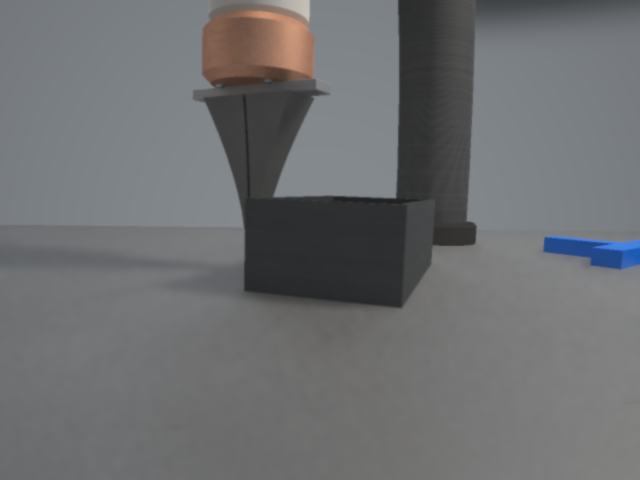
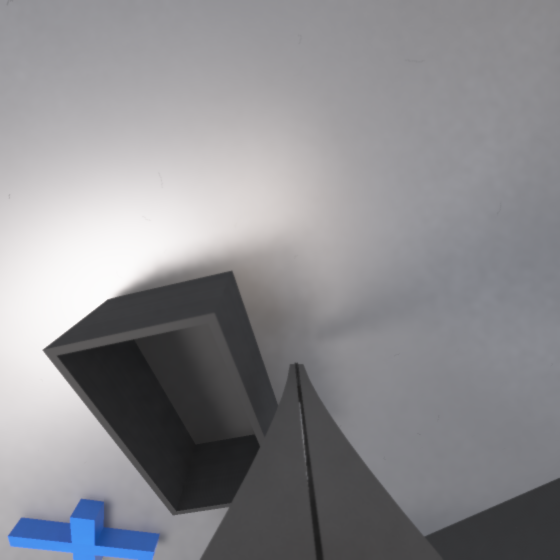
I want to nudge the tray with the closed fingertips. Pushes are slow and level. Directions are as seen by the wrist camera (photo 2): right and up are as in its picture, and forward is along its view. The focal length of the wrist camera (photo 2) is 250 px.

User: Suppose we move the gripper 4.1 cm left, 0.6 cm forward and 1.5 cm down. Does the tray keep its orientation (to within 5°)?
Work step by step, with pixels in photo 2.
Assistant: The push goes from (296, 370) to (225, 392).
In photo 2, it goes mostly left.
The center of mass is at (203, 393). Projected to the push's height, it's at (200, 401).
The push's line passes through the center of mass.
Pushing left, through the center of mass, slides it with almost no turn.
Answer: Yes.

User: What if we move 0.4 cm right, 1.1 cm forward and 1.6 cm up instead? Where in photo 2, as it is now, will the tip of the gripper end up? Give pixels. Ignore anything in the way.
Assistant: (301, 337)

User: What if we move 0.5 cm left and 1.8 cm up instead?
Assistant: (287, 338)

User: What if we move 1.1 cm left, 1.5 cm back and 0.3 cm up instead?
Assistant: (275, 375)

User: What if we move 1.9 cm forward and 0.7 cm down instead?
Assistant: (294, 370)

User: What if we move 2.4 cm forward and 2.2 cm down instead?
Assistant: (293, 390)
